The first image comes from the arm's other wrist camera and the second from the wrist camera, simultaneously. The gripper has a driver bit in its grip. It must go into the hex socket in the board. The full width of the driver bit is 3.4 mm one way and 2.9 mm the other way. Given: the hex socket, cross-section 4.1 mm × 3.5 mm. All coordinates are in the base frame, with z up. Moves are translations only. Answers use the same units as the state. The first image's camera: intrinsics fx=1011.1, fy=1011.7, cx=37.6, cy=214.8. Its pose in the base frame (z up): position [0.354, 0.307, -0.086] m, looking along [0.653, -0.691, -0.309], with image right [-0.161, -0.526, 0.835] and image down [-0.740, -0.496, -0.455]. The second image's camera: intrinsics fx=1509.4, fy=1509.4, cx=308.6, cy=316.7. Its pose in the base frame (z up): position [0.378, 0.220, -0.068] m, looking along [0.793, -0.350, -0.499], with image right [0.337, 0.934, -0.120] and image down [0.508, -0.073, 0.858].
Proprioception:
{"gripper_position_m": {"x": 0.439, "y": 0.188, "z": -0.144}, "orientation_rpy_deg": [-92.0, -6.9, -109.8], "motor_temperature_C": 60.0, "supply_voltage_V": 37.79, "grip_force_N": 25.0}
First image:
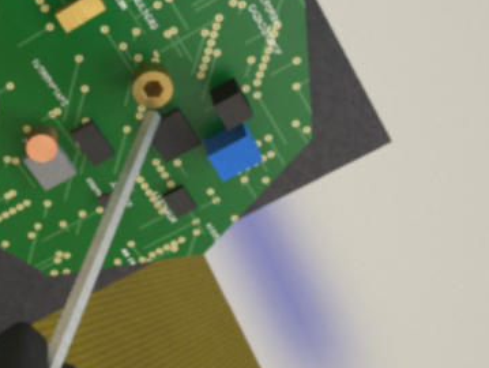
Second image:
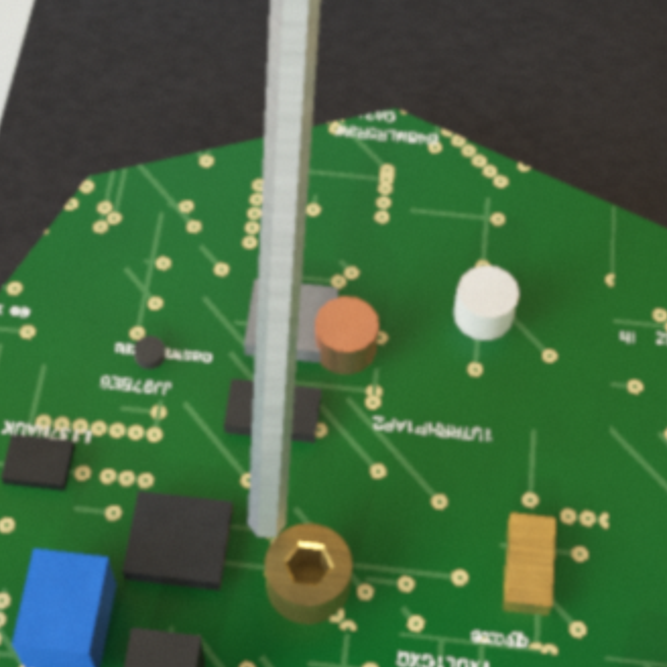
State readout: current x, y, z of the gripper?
{"x": 0.439, "y": 0.188, "z": -0.144}
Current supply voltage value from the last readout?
37.79 V
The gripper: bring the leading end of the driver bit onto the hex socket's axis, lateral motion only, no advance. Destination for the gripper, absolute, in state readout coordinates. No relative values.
{"x": 0.440, "y": 0.192, "z": -0.142}
